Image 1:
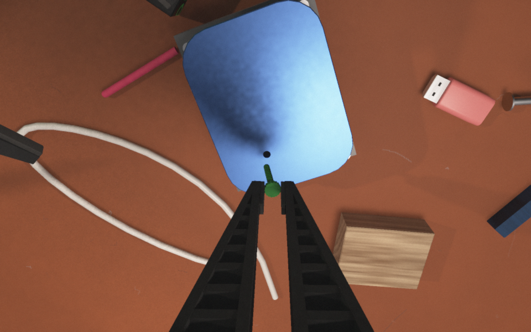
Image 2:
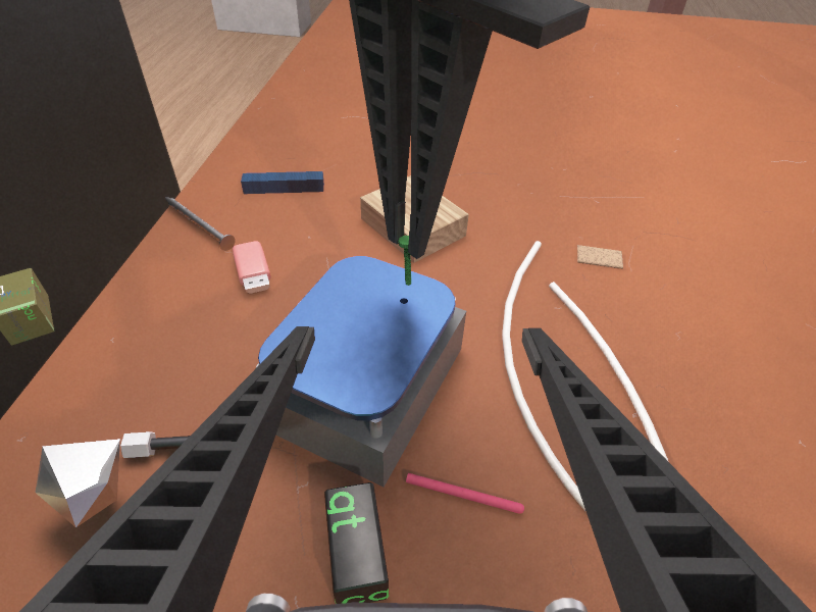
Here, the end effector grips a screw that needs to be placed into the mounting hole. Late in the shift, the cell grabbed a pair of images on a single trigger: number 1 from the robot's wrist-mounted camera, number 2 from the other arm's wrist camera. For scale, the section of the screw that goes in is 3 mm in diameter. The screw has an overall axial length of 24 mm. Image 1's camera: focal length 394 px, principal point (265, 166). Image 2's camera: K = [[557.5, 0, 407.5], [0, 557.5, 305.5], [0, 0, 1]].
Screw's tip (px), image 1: (266, 166)
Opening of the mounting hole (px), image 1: (266, 154)
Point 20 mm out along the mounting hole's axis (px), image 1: (267, 170)
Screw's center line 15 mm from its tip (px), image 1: (270, 180)
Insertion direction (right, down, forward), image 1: [-0.01, -0.40, 0.92]
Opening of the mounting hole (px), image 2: (403, 300)
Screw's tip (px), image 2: (408, 283)
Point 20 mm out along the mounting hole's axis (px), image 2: (404, 269)
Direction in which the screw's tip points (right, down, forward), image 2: [0.03, 0.75, 0.66]
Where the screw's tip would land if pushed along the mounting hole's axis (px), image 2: (407, 298)
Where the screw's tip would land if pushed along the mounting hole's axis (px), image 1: (266, 158)
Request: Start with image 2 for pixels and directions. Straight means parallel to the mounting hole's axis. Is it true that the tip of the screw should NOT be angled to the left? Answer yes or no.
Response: no
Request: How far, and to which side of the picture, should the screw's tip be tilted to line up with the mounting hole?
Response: 3° to the left
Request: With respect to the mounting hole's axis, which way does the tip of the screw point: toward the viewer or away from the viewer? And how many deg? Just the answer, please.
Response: 5° toward
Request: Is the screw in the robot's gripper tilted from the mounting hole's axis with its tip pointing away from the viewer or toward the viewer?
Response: Toward
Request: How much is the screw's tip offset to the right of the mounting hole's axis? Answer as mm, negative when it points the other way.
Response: 1.9
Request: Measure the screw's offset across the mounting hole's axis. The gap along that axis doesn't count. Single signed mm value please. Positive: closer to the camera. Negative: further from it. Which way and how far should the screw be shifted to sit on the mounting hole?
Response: 1.5
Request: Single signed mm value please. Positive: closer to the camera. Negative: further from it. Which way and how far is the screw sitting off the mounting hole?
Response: -1.5
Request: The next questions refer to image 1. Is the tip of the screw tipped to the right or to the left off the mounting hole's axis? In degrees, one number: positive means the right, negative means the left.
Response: -6
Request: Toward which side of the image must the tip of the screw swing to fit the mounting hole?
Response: Right
